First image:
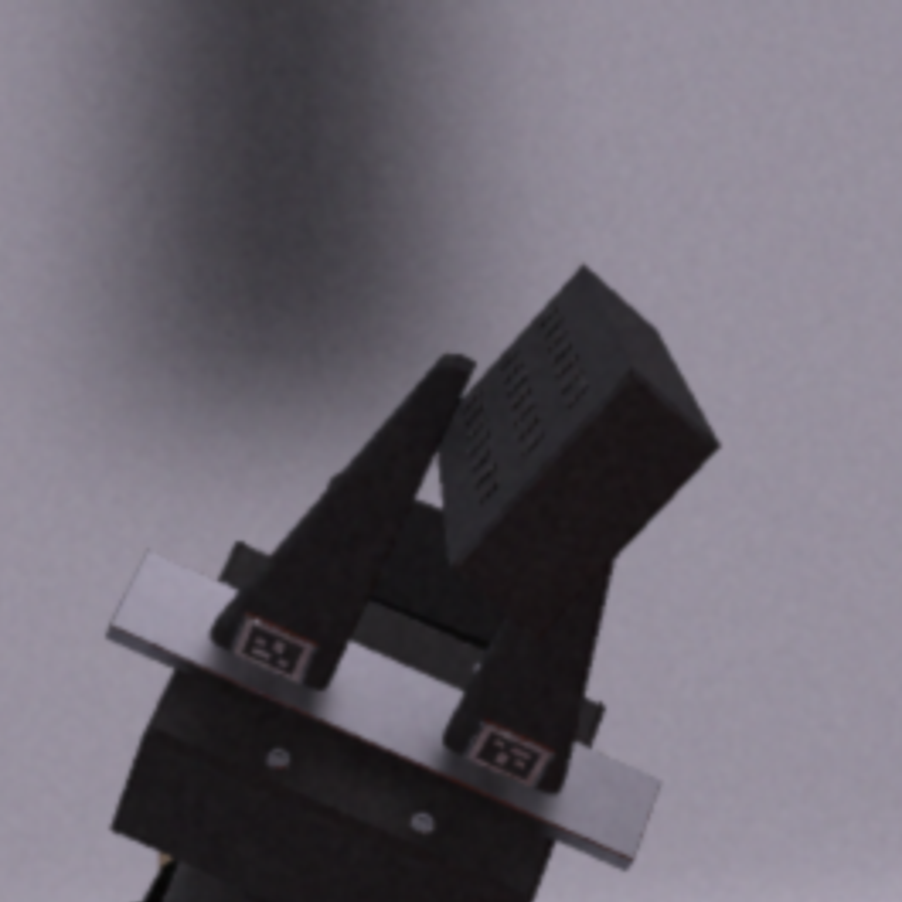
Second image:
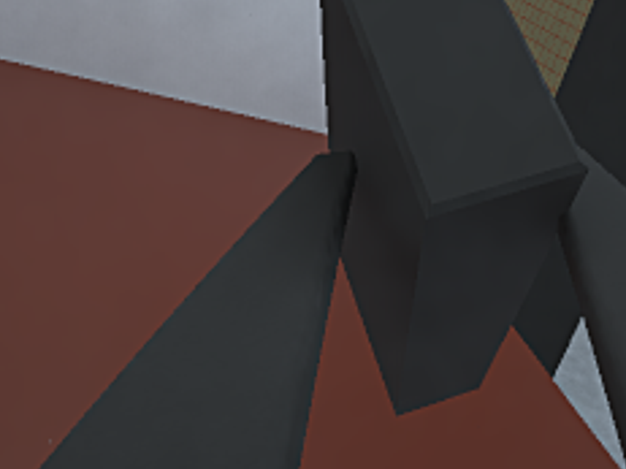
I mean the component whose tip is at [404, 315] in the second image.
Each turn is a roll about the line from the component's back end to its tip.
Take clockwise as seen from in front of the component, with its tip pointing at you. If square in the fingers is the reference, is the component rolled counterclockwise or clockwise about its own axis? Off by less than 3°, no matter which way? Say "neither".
Clockwise
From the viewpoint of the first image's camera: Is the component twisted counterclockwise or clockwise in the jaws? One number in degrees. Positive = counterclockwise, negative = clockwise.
-17.9
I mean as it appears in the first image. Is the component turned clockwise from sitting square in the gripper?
Yes
